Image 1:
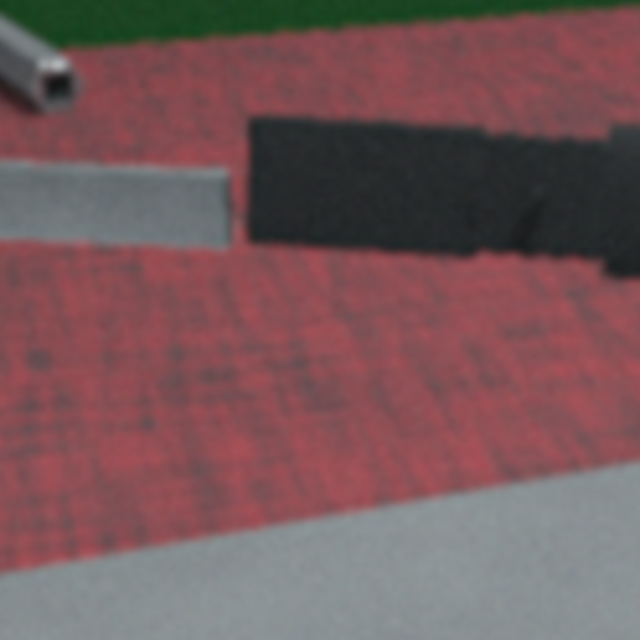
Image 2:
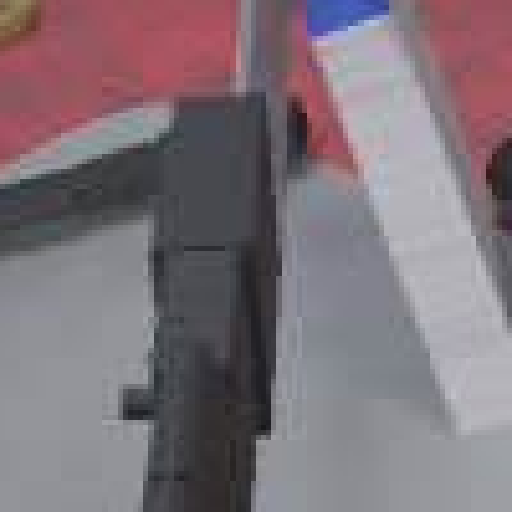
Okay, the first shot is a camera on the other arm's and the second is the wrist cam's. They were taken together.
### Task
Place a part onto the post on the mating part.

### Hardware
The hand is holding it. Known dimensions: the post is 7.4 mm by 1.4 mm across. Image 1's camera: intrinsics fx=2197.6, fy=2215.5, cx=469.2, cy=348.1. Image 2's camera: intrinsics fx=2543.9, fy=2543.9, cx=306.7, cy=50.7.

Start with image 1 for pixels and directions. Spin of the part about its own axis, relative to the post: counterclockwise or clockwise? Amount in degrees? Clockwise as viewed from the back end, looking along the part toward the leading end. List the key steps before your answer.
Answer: Across its leading end, its midline runs from (251,242) to (256,113)
Matched to the post, that would run from (256,239) to (251,115)
So it's rolled about 15° clockwise
Final answer: Clockwise, 15 degrees
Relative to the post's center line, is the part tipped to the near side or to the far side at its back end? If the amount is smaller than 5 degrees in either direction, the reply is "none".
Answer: none
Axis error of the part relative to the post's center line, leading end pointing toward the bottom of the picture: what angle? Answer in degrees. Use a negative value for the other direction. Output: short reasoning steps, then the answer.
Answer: Leading end at (254,178)
30 mm back along its center line: (587,199)
If it were straight, that would be at (588,191)
The difference has a component of 7.6 px toward the bottom of the picture
At about 11.65 px/mm, that's 7.6 / 11.65 = 0.7 mm
Its back end leans asin(0.7 / 30) = 1° that way, so its leading end points toward the top of the picture
Final answer: -1
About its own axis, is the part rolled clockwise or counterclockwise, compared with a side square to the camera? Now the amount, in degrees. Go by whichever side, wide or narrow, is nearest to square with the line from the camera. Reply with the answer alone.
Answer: Counterclockwise, 3 degrees
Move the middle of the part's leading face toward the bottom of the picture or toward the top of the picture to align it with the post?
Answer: Down
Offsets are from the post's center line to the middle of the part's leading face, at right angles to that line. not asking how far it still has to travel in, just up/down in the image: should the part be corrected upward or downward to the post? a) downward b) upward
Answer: a
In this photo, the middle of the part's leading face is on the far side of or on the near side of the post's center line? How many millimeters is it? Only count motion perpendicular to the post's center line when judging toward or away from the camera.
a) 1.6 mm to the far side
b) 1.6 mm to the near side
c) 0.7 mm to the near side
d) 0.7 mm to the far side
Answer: b
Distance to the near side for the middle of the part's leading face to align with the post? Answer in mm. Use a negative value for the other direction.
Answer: -1.6
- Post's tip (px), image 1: (231,210)
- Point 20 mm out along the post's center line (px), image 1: (450,219)
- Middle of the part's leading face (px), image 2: (228,181)
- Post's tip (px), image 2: (256,209)
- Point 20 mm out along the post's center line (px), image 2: (249,363)
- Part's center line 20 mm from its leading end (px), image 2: (212,343)
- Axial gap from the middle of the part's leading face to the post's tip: 2.4 mm
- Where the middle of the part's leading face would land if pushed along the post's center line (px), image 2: (229,165)
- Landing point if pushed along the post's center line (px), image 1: (228,177)
